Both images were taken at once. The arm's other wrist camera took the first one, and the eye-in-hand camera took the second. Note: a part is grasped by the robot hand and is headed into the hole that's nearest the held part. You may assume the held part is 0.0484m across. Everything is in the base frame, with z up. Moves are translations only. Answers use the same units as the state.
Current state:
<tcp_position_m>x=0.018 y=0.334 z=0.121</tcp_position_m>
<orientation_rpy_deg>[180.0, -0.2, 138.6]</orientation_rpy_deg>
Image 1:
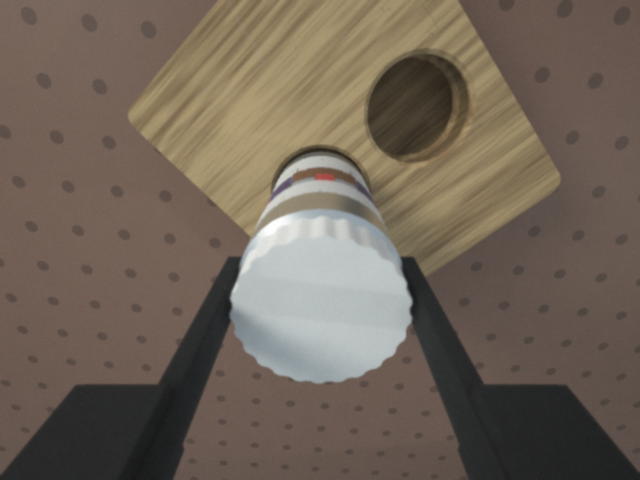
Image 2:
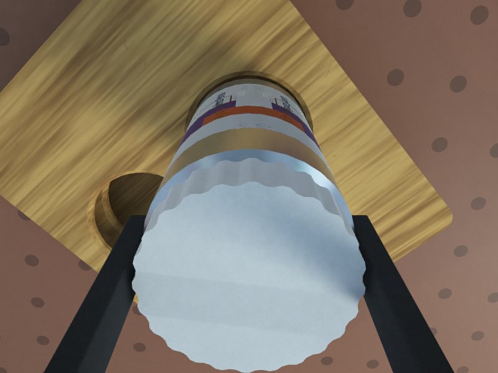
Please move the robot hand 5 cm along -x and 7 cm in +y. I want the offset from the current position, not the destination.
x=-0.050 y=0.070 z=0.000
